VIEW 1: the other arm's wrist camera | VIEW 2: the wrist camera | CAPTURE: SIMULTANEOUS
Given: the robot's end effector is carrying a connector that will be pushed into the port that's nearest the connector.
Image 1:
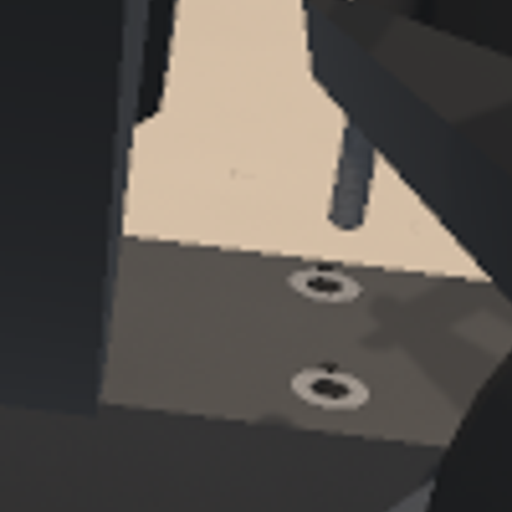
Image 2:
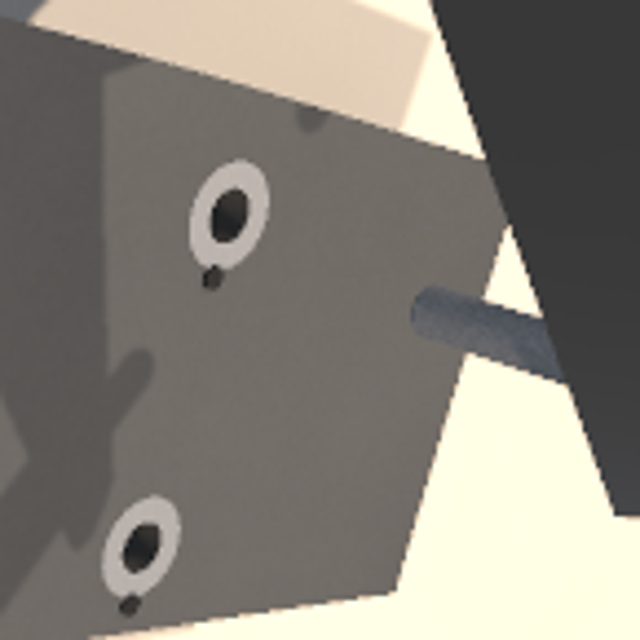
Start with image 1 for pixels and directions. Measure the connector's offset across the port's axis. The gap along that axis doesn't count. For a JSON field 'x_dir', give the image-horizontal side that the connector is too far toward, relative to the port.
left
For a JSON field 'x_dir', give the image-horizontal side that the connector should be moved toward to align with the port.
right
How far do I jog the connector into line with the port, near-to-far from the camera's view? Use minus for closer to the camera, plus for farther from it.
-1.7 mm
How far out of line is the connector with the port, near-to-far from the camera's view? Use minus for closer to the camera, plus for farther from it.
+1.7 mm
